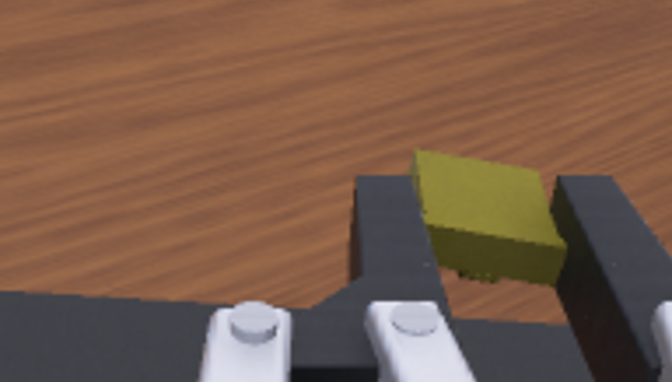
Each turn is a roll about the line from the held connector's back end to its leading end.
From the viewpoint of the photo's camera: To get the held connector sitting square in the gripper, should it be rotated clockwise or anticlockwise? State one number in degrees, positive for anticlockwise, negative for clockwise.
8

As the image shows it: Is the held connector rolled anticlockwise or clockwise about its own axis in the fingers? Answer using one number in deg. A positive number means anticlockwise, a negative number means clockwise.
-8
